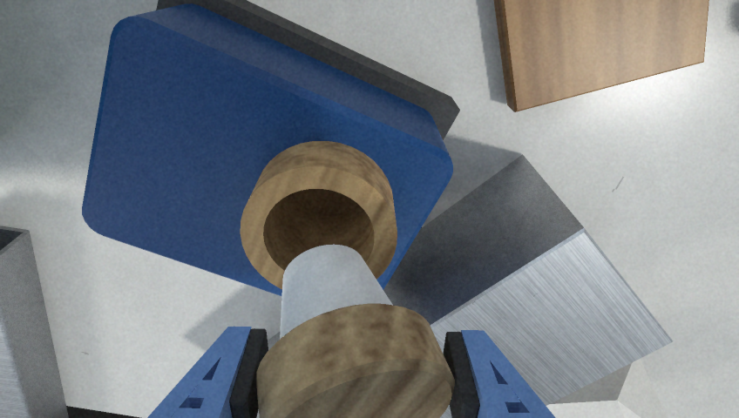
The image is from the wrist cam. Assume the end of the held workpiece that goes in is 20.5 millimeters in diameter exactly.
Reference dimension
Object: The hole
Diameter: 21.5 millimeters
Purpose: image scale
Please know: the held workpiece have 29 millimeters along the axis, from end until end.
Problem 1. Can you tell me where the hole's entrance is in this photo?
(319, 238)

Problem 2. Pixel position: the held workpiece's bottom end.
(324, 274)

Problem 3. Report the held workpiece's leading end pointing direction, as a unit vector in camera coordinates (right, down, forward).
[-0.27, -0.62, 0.74]

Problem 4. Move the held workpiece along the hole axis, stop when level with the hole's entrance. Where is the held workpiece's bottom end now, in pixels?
(326, 261)

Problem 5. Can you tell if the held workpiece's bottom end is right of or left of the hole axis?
right

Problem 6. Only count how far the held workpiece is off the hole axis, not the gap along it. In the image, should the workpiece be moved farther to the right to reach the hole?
No

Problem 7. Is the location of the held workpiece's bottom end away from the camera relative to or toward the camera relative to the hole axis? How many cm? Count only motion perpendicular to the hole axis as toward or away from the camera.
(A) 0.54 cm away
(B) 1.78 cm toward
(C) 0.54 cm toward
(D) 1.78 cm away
A

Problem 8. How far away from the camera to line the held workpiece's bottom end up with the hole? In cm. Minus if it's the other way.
-0.54

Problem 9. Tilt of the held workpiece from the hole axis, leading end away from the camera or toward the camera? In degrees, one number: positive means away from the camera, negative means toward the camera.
-9

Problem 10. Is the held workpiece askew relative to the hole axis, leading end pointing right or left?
left

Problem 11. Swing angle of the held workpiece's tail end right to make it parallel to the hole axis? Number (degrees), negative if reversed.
-17
